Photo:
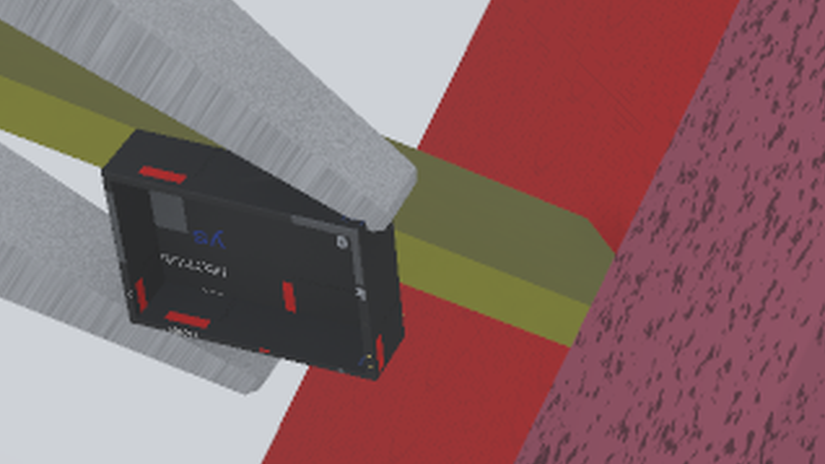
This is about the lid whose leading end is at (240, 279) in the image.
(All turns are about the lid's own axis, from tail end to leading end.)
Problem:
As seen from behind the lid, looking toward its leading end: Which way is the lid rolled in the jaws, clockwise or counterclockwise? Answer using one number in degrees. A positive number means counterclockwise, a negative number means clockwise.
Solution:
-30.2
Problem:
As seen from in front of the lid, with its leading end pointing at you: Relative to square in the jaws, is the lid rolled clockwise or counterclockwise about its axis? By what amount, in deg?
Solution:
counterclockwise, 30.2°
